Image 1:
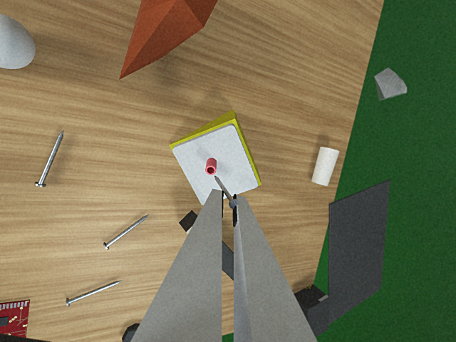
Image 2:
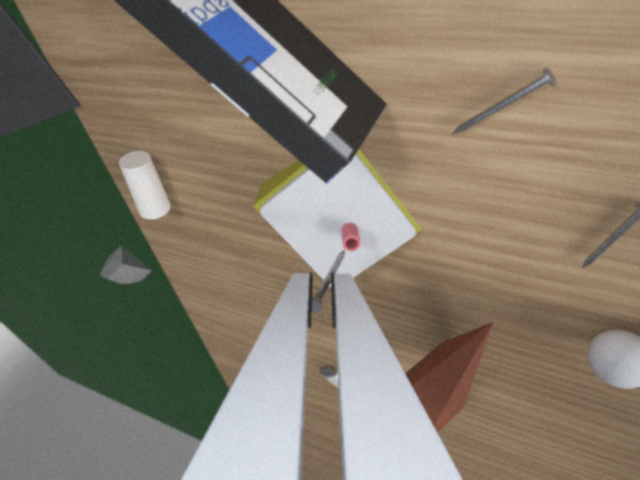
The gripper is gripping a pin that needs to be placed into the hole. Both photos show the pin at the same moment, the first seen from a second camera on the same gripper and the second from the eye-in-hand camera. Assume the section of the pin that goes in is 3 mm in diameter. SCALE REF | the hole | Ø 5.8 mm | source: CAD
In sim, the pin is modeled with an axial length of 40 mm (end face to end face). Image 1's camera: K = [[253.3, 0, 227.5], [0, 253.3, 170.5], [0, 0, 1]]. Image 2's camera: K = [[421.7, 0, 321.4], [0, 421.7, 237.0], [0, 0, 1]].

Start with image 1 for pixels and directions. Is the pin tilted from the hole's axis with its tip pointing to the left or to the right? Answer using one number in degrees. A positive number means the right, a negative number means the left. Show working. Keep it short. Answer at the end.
Tip at [214, 175]
30 mm back along its center line: [228, 196]
If it were straight, that would be at [212, 197]
The difference has a component of 15.8 px to the right
At about 1.54 px/mm, that's 15.8 / 1.54 = 10.3 mm
Its back end leans asin(10.3 / 30) = 20° that way, so its tip points to the left
So: -20
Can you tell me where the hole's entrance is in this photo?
[210, 170]
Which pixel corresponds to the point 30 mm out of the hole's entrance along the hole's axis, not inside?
[207, 190]
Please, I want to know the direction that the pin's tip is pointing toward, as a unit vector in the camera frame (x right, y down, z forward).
[-0.34, -0.42, 0.84]
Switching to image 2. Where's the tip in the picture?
[344, 249]
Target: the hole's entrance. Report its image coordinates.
[351, 243]
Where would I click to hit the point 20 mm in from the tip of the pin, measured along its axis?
[330, 275]
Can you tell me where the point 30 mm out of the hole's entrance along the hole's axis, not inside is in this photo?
[356, 278]
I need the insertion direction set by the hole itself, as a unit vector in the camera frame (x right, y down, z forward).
[0.00, -0.45, 0.89]
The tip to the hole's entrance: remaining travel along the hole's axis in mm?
6.5 mm
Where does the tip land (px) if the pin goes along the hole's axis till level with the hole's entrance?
[343, 243]
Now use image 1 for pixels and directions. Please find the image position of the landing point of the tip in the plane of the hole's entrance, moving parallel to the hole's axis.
[215, 171]
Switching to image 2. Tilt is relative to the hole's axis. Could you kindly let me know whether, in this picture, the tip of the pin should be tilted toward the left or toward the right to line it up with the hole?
The tip should be tilted toward the left.
